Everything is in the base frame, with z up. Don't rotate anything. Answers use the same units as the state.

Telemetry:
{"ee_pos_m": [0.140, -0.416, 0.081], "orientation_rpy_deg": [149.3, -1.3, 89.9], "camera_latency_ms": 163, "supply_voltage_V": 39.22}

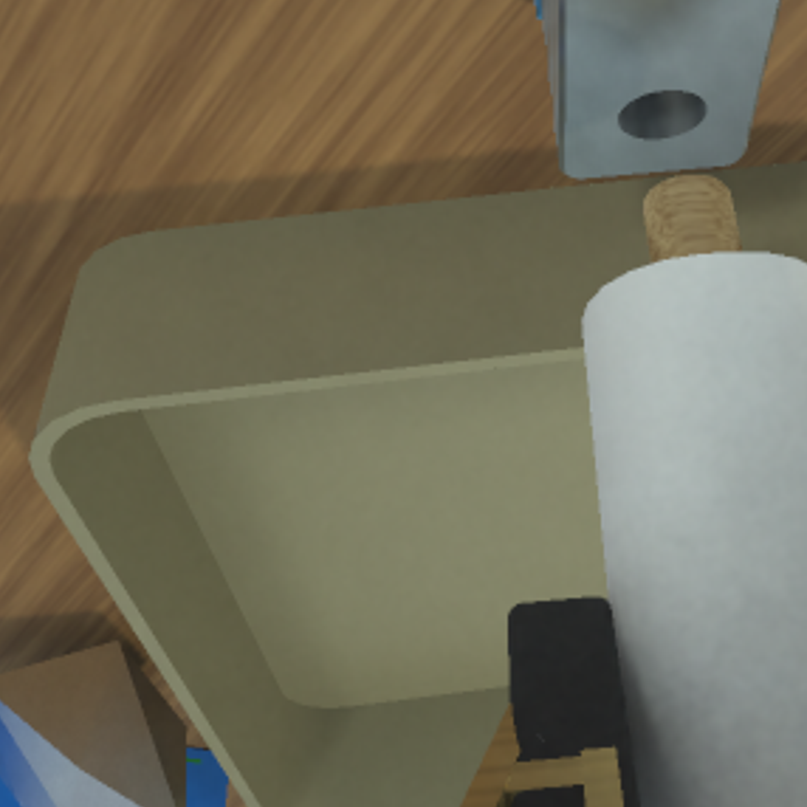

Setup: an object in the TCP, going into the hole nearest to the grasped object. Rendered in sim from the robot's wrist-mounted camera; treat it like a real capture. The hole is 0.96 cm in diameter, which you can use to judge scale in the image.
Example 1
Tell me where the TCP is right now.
[0.140, -0.416, 0.081]
